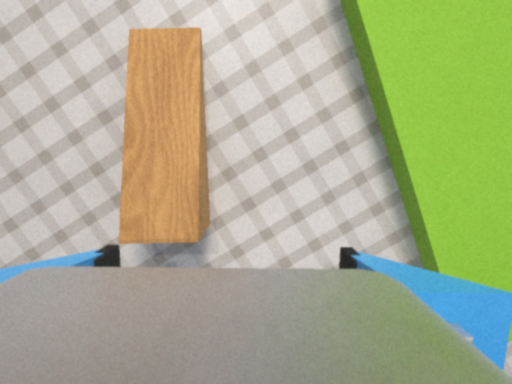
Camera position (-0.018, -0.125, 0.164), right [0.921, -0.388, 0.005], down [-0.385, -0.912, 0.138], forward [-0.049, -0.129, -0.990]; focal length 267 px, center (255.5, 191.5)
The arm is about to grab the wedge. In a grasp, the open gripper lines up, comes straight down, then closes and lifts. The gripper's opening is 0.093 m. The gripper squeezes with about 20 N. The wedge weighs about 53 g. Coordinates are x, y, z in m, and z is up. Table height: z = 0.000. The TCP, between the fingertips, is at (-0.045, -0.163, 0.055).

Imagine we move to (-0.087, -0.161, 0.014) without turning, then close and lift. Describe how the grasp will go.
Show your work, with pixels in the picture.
Open fingertips: (91, 256) and (249, 258)
Their height above the table: 0.014 m
Way in: clear.
Between the pads: nothing. They close 0.009 m to the side of it.
Answer: The fingers miss it, and close on air.
